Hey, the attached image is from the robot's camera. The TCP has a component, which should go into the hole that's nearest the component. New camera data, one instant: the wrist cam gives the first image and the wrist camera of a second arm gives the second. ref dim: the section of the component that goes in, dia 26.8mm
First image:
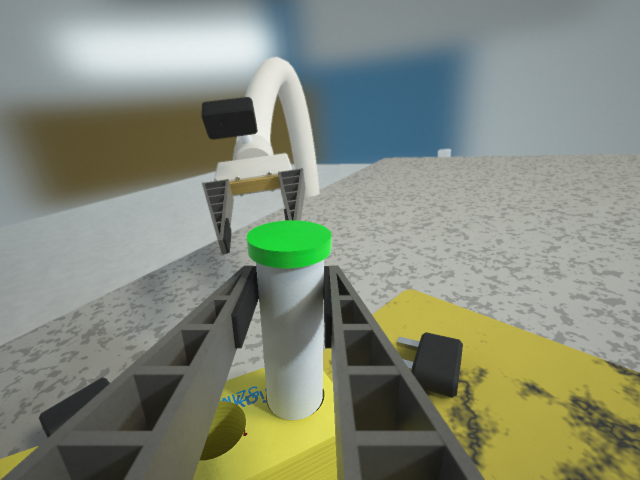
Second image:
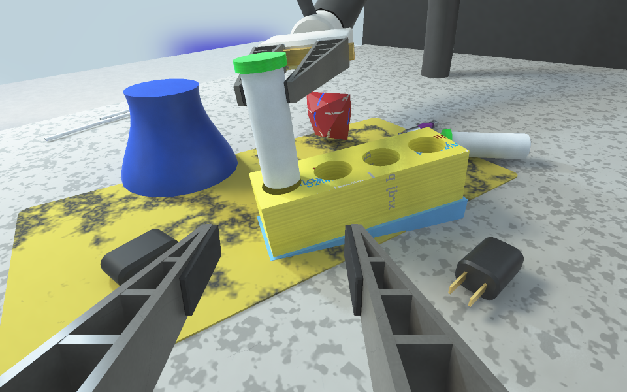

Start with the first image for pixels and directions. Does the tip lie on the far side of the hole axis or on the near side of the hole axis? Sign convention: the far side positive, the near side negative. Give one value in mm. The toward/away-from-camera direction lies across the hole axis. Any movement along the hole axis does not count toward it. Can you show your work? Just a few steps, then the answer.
The first image: tip at (295, 396), hole at (295, 394)
The second image: tip at (282, 180), hole at (281, 183)
Let g be the gap along the axis, d the offset away from the first image's camera, and s the offset to the right in the first image
s ≈ -0.2 mm
In the first image it looks -0.9 mm out along the axis: 0.7 g + 0.71 d = -0.9
In the second image it looks 2.2 mm out along the axis: 0.86 g - 0.49 d + 0.13 s = 2.2
Solving: g = 1.2 mm, d = -2.4 mm
So: -2.4
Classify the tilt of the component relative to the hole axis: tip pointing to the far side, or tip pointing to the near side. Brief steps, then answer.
If it were straight, the component would be seen about 44° from end-on
It's seen about 41° from end-on
Its rear end leans 44 - 41 = 3° to the near side, so its tip points to the far side
So: Far side
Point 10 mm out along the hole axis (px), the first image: (294, 378)
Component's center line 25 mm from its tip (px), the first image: (293, 356)
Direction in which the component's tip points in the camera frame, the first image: [0.00, 0.92, 0.38]
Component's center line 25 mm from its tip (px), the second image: (276, 148)
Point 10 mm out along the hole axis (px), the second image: (279, 171)
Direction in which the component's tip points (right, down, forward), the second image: [0.12, 0.85, 0.51]
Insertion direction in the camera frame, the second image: [0.12, 0.83, 0.55]
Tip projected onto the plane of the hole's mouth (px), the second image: (282, 181)
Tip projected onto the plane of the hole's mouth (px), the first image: (295, 398)
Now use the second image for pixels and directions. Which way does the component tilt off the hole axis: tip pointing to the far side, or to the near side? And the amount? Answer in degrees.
3° to the near side
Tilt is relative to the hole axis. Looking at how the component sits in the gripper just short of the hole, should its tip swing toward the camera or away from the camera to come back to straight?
Its tip should swing 3° away from the camera.
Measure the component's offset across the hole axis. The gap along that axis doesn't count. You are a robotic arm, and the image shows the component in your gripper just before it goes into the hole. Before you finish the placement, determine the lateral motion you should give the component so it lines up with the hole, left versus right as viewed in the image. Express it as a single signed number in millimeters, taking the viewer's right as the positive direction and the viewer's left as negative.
-0.8 mm
